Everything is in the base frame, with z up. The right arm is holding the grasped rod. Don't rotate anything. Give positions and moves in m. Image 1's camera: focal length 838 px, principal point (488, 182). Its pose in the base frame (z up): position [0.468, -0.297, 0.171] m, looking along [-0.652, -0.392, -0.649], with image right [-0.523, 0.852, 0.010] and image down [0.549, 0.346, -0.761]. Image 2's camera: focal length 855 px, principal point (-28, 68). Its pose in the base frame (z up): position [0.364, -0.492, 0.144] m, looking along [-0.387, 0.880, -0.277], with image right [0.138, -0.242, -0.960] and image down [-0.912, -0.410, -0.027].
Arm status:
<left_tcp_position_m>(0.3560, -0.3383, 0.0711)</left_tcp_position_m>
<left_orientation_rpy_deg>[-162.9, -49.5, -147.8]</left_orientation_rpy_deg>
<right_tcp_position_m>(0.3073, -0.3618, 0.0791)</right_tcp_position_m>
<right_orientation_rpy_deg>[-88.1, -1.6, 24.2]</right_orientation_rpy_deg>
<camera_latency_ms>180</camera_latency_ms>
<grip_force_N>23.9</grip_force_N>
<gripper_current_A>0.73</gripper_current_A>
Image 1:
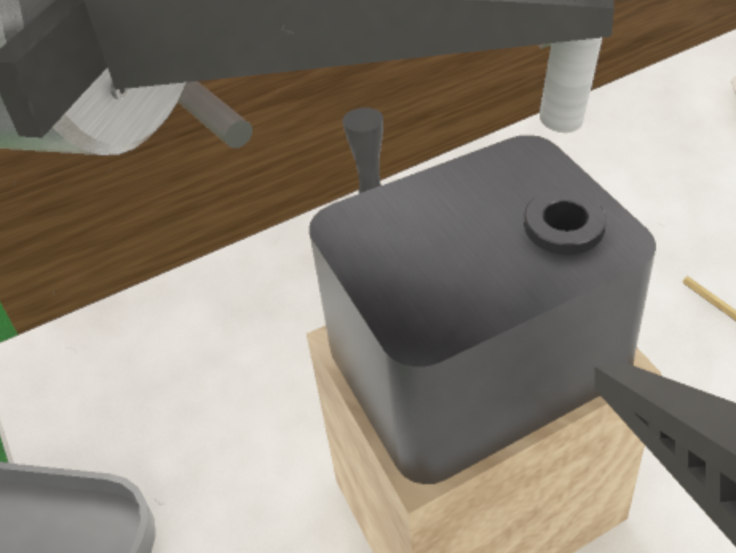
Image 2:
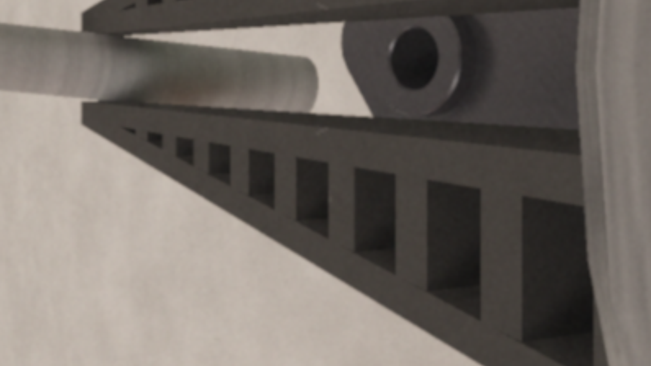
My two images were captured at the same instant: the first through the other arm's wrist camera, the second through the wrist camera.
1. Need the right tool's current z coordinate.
0.0791

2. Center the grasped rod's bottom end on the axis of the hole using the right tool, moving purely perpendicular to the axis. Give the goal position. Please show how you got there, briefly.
Now at (0.3073, -0.3618, 0.0791)
Move by (0.0043, 0.0056, 0.0000)
x: 0.3073 + 0.0043 = 0.3116
y: -0.3618 + 0.0056 = -0.3562
z: 0.0791 + 0.0000 = 0.0791
Answer: (0.3116, -0.3562, 0.0791)
